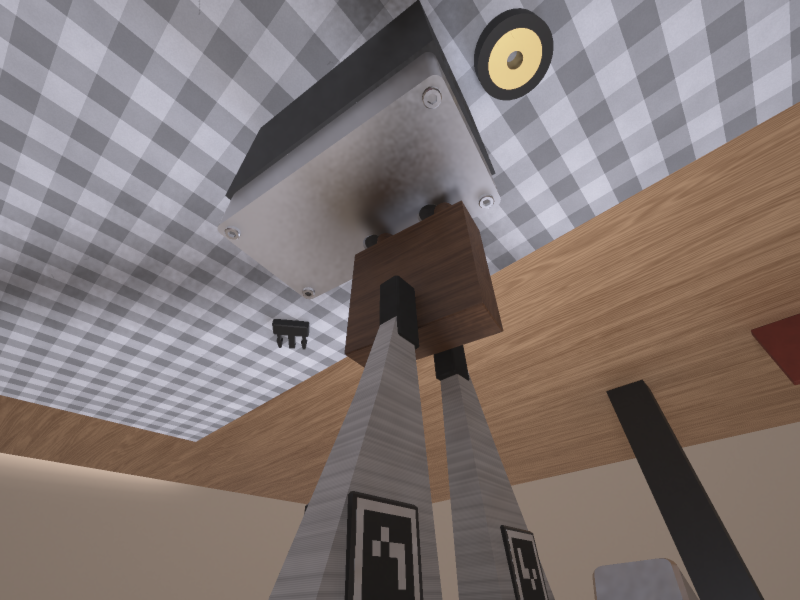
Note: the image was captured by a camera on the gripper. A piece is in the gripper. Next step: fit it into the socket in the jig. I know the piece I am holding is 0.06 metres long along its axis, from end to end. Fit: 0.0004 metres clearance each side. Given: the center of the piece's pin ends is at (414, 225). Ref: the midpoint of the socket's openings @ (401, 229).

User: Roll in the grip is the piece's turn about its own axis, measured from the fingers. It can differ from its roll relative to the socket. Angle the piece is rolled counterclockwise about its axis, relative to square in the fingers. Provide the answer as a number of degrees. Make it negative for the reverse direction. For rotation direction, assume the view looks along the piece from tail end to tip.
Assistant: -7.6
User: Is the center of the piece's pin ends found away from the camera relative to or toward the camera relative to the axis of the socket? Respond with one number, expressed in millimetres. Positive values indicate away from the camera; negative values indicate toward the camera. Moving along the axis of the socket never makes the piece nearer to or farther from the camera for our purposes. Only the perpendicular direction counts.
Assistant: -3.0
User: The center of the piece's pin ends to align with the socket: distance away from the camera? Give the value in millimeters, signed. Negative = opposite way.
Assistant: 3.0
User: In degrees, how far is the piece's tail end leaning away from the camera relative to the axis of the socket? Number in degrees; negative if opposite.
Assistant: 1.0
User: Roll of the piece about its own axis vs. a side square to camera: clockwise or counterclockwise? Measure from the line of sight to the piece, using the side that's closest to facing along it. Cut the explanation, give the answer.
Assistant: Counterclockwise
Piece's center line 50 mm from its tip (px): (419, 318)
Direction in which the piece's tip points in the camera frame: [-0.01, -0.77, 0.64]
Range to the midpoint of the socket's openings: 15.8 cm
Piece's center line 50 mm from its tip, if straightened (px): (423, 316)
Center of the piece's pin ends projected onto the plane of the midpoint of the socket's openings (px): (413, 223)
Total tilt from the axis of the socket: 1.8 deg
